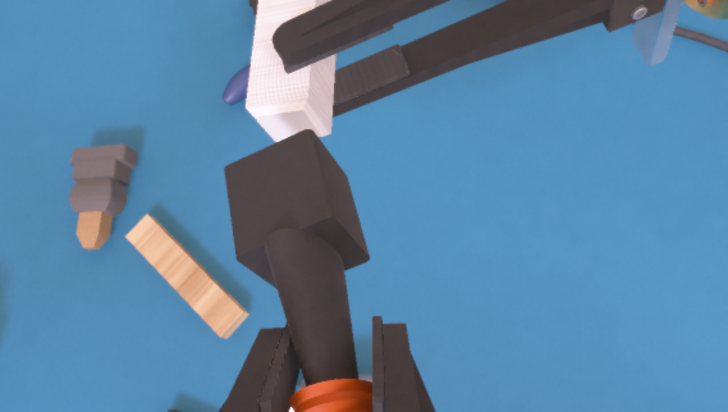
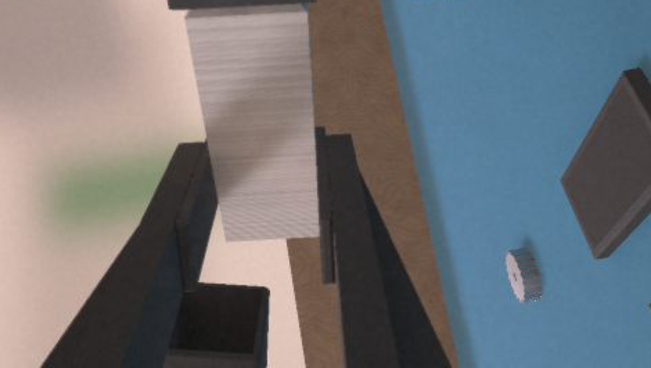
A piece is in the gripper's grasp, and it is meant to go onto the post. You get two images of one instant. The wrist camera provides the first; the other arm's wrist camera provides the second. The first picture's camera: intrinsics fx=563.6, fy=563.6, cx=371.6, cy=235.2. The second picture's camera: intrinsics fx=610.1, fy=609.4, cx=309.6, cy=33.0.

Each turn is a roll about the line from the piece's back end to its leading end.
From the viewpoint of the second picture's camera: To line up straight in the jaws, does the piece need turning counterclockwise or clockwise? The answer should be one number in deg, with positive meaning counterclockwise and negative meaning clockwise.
18.7
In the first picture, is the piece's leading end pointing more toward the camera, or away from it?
Away
